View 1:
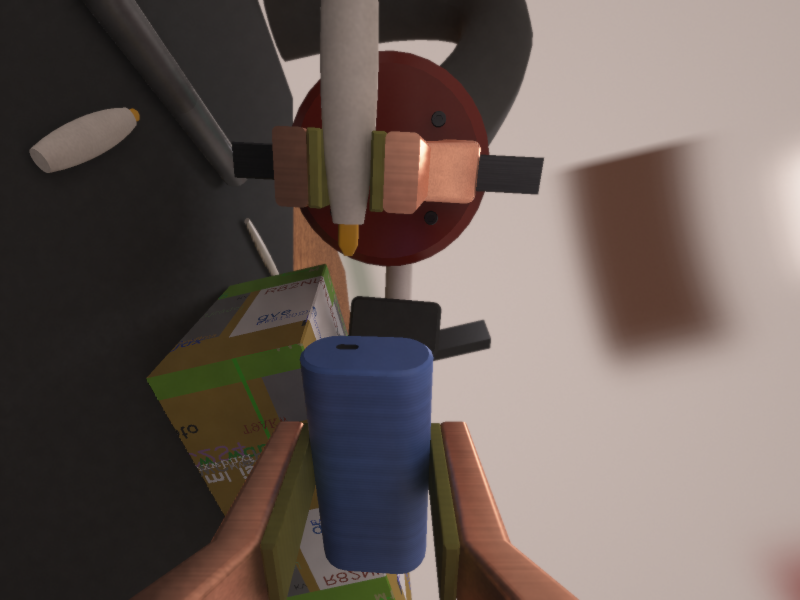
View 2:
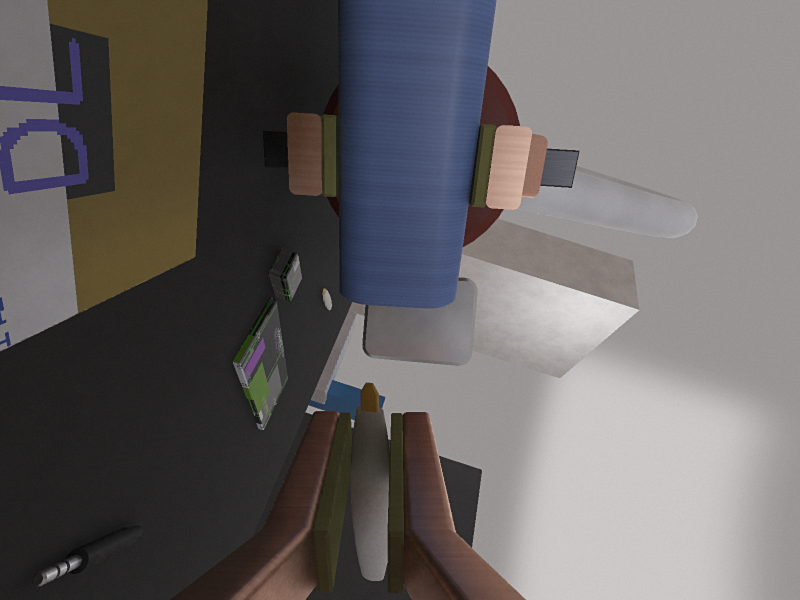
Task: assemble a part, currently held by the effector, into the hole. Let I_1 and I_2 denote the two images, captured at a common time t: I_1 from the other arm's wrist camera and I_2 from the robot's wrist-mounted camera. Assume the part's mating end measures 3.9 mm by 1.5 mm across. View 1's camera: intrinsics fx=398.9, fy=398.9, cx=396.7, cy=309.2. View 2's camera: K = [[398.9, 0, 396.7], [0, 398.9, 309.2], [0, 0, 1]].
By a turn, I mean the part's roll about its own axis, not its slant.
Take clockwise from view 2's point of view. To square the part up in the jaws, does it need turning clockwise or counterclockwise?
Counterclockwise
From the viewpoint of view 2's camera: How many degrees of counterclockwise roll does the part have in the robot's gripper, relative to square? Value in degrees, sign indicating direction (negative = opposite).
-12
